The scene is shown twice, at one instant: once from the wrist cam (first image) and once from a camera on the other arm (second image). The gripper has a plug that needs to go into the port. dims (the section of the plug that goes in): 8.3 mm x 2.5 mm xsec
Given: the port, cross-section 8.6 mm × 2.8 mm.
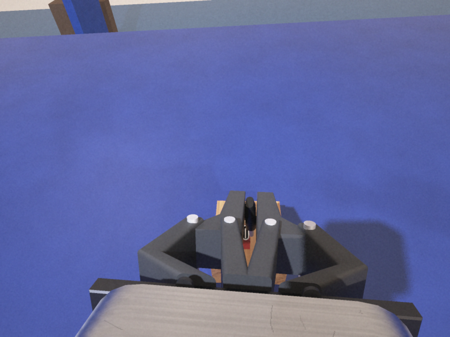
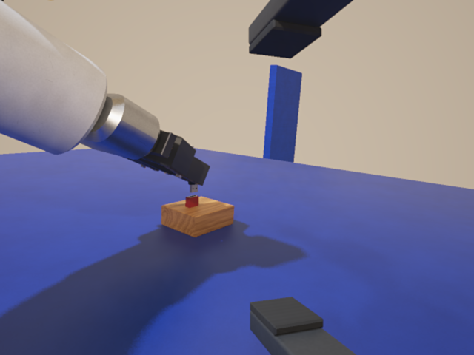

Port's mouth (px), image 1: (245, 232)
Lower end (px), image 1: (251, 230)
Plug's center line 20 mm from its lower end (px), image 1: (250, 208)
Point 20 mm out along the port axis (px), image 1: (245, 211)
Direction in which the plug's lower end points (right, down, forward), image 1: [0.10, 0.74, 0.66]
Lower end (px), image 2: (193, 192)
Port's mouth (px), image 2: (192, 196)
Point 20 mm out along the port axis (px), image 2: (193, 174)
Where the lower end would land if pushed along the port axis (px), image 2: (193, 197)
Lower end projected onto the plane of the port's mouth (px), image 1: (251, 235)
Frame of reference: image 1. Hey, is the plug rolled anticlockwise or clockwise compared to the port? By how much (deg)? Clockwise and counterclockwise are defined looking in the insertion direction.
Clockwise, 3°
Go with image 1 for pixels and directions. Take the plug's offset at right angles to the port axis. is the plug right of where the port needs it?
yes
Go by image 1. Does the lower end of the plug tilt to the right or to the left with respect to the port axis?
Right
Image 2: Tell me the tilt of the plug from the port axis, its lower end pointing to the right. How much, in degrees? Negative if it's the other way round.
1
